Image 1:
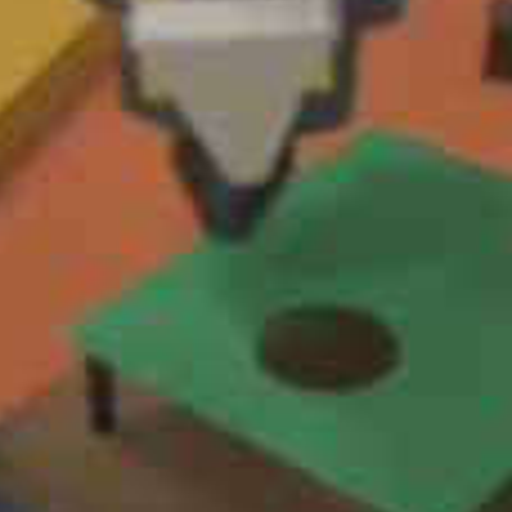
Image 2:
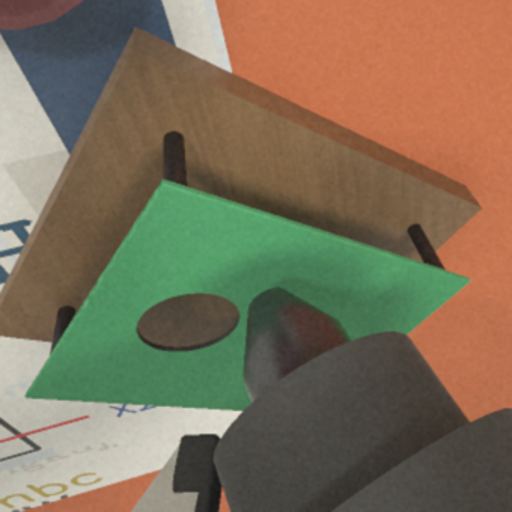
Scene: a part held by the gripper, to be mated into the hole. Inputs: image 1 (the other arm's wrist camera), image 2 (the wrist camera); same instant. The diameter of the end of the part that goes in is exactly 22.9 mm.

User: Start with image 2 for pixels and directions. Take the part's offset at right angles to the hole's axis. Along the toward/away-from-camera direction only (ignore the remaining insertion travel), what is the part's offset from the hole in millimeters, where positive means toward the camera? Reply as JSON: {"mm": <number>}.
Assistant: {"mm": 19.5}

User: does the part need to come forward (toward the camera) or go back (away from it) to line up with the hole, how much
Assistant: back, 19.5 mm

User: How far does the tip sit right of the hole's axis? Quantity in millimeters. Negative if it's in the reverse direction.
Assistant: 18.9

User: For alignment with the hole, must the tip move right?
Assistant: No

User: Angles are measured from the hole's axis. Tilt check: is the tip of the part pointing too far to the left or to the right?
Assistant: left

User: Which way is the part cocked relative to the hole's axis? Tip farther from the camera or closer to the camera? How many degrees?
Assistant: 2° closer

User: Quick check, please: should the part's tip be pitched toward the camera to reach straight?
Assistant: No
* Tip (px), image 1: (227,233)
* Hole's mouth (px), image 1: (326,347)
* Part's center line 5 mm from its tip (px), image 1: (229,208)
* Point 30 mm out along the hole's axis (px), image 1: (333,206)
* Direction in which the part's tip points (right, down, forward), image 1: [-0.07, 0.92, 0.40]
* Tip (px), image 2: (267,301)
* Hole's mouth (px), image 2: (189,324)
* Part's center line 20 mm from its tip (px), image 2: (309,382)
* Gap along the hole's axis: 10.4 mm
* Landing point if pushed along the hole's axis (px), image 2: (260,264)
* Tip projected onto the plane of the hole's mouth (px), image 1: (227,279)

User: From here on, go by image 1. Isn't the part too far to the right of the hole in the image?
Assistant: No
